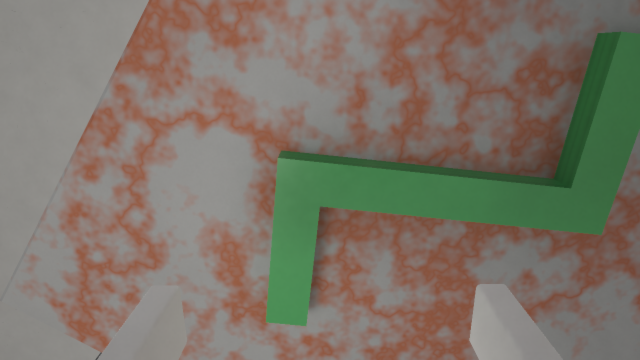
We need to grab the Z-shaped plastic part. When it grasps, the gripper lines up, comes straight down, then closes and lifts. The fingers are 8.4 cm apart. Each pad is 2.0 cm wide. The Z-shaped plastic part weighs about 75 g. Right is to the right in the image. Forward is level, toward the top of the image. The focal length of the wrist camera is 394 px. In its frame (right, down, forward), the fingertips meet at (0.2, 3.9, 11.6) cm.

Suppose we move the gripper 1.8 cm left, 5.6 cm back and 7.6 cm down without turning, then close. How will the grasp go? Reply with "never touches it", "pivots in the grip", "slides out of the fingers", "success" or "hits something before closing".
success
